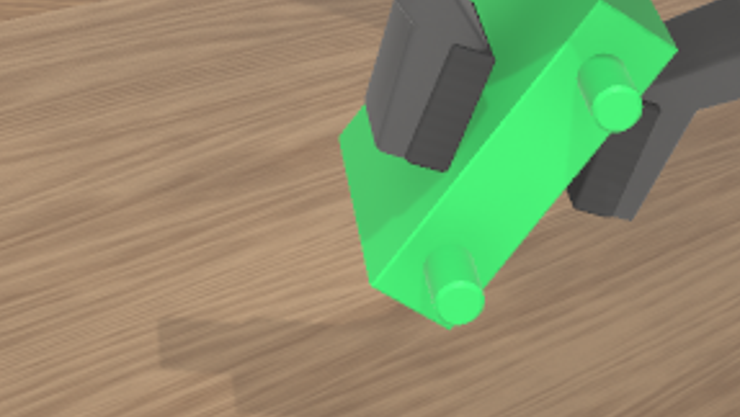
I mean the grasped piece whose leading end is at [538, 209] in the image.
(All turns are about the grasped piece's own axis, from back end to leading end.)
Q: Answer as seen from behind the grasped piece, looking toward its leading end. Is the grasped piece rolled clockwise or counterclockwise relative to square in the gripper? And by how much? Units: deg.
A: counterclockwise, 15°
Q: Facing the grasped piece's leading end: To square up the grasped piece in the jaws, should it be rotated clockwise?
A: no
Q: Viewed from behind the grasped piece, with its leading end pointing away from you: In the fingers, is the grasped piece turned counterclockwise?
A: yes
